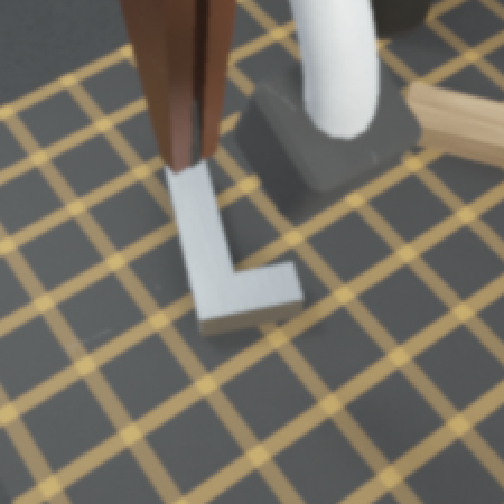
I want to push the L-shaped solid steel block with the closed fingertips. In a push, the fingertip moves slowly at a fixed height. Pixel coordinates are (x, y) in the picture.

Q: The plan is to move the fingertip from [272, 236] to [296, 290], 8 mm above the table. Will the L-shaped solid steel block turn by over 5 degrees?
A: Yes
